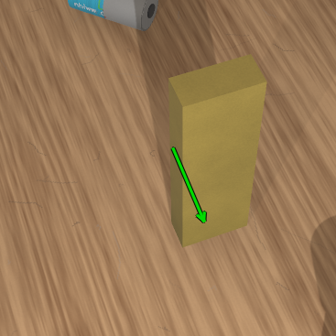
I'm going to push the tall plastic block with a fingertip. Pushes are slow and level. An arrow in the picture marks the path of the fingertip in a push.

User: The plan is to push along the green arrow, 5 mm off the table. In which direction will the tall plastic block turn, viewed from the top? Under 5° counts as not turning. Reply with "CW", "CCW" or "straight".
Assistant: CCW
